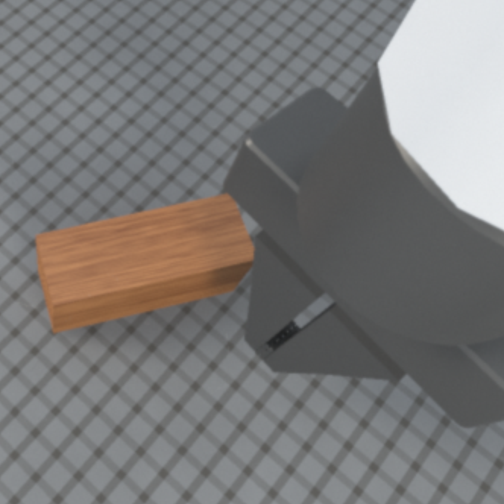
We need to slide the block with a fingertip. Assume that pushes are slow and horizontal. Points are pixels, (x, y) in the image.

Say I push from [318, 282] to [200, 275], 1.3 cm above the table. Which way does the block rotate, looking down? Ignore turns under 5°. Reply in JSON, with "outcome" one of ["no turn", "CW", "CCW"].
{"outcome": "no turn"}
